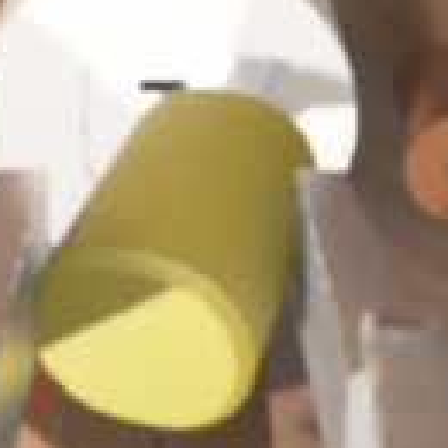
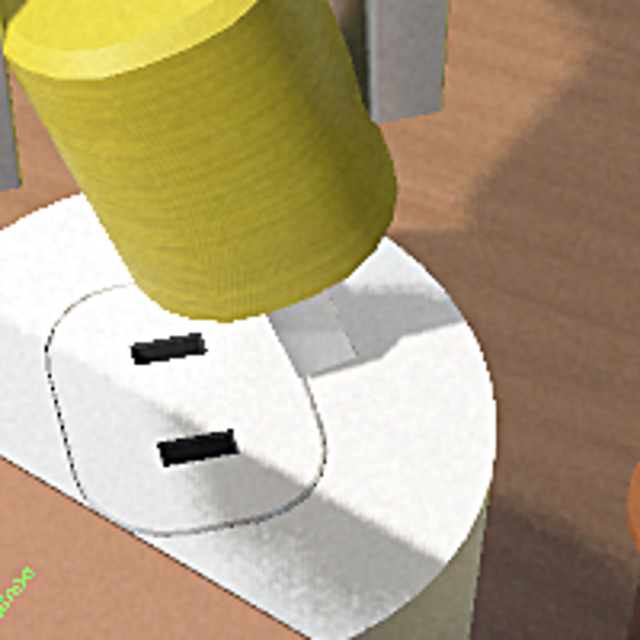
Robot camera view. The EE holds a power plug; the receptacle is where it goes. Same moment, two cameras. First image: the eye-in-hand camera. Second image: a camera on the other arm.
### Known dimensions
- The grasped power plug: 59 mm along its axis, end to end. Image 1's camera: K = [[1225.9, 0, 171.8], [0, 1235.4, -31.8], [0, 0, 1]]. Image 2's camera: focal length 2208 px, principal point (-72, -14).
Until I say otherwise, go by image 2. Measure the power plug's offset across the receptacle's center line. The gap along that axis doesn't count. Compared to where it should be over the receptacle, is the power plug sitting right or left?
right
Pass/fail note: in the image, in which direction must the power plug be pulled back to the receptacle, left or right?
Left
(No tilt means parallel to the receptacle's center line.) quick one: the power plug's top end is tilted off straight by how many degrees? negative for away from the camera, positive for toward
+6°
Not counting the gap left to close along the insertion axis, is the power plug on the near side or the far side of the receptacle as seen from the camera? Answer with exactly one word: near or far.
far
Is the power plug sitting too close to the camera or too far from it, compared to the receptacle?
Too far
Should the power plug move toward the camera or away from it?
toward
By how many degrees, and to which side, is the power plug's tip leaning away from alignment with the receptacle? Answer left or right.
16 degrees, right
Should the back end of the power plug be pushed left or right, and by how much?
Right, 16°
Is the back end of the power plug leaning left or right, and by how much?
Left, 16°
